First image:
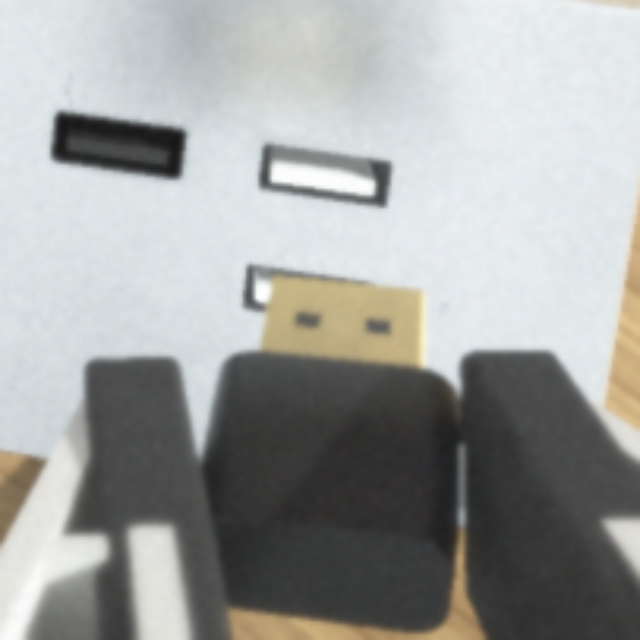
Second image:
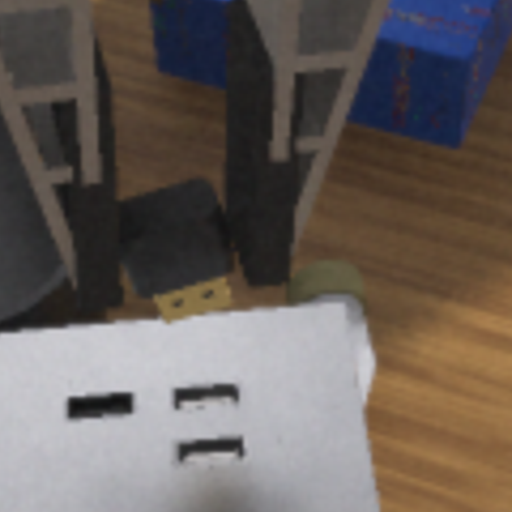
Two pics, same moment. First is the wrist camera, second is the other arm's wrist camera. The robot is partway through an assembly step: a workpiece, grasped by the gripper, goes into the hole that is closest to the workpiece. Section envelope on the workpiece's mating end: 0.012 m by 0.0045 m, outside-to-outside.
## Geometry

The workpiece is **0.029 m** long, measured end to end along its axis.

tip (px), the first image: (347, 305)
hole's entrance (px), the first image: (324, 175)
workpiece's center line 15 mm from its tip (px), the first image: (334, 427)
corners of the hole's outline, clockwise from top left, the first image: (263, 142), (393, 161), (386, 208), (256, 189)
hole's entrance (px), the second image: (205, 396)
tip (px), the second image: (196, 304)
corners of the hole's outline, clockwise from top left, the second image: (172, 389), (237, 382), (239, 403), (173, 409)
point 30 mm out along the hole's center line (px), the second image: (194, 290)
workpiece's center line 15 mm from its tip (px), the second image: (180, 258)
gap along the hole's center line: 26.5 mm
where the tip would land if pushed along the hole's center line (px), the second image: (205, 396)
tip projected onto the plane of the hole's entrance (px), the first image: (324, 175)
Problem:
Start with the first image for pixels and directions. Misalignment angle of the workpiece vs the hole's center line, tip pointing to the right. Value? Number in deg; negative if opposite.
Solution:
9
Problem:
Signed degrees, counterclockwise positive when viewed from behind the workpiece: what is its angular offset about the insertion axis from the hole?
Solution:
+8
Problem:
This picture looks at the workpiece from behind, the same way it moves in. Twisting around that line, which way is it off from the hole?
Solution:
Counterclockwise.
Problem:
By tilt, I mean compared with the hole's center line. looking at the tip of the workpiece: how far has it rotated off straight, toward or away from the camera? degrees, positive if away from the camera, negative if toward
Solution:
-7°
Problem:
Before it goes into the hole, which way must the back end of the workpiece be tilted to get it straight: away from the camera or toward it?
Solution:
The back end must be tilted 7° toward the camera.
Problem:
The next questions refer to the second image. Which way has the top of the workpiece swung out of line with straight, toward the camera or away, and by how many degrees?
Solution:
Toward the camera, 10°
